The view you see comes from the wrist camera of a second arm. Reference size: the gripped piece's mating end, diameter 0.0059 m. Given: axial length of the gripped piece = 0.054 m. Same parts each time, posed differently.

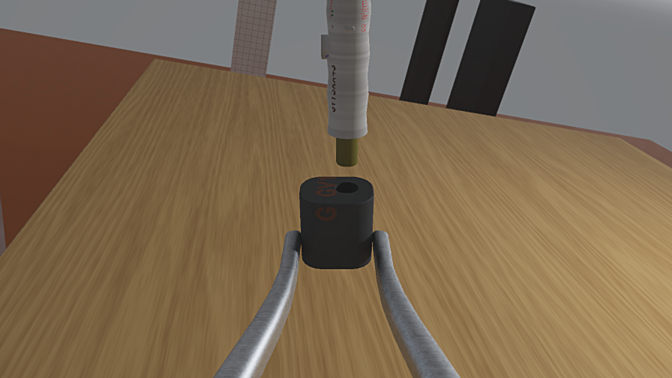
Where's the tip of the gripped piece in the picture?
(346, 162)

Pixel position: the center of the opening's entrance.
(346, 187)

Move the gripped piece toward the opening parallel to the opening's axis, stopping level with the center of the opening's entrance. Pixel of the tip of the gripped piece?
(346, 187)

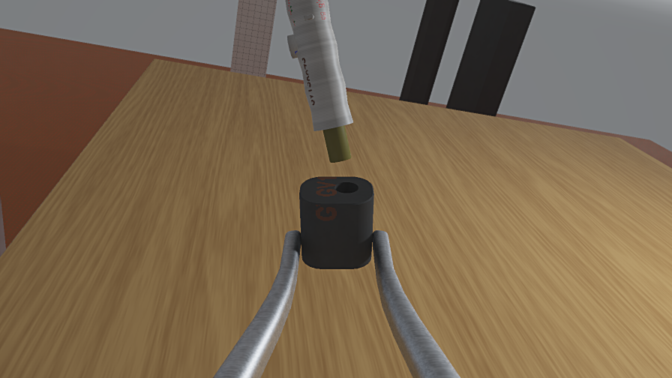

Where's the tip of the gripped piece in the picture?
(340, 160)

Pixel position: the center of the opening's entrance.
(346, 187)

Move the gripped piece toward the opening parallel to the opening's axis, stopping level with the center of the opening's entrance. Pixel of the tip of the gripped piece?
(340, 192)

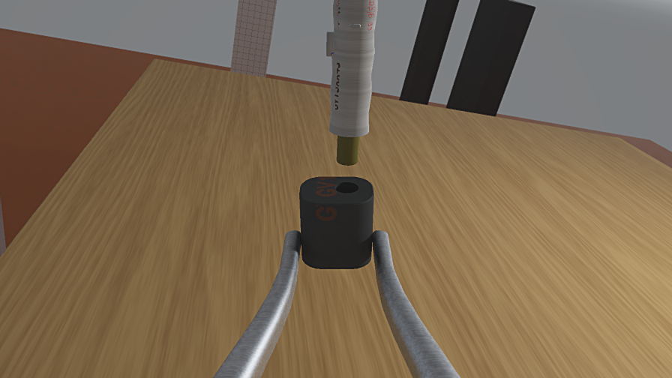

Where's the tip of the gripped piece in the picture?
(347, 161)

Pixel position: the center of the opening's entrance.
(346, 187)

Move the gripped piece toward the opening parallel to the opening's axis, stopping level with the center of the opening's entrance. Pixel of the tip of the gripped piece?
(346, 187)

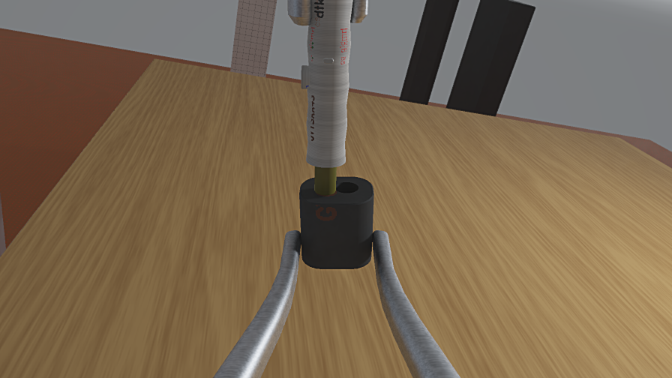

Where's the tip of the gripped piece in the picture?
(325, 190)

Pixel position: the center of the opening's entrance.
(346, 187)

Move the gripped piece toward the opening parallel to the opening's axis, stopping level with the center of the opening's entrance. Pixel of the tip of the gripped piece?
(325, 191)

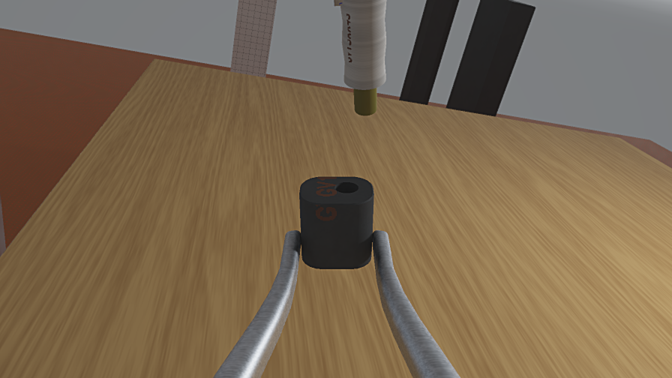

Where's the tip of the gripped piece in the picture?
(365, 110)

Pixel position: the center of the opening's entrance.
(346, 187)

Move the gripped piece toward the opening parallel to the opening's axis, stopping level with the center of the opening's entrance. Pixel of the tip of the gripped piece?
(363, 183)

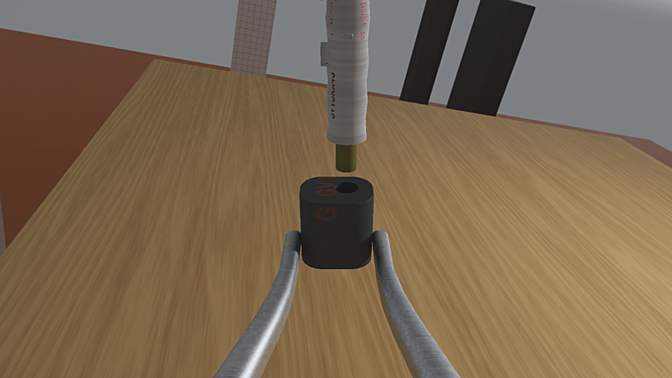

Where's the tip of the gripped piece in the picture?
(346, 168)

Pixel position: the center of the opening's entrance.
(346, 187)

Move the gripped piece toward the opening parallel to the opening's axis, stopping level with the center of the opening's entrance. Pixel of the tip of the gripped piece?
(346, 187)

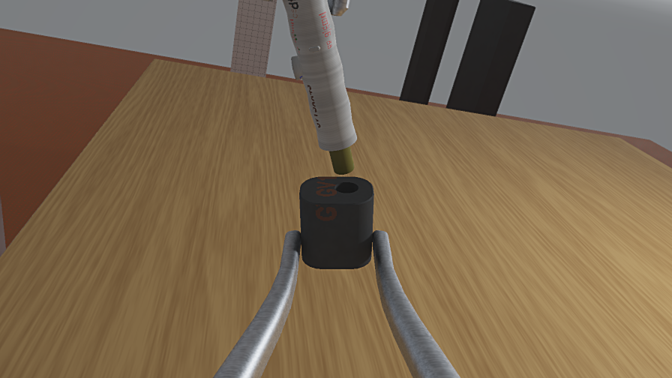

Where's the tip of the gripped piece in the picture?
(344, 169)

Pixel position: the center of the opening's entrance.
(346, 187)

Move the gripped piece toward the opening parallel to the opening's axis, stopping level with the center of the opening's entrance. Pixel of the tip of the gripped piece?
(344, 183)

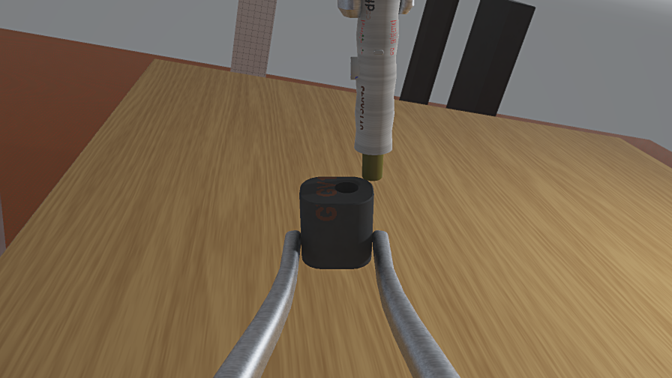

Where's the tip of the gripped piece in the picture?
(372, 176)

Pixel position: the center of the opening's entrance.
(346, 187)

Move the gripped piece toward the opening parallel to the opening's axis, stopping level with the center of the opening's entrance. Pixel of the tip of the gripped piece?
(371, 181)
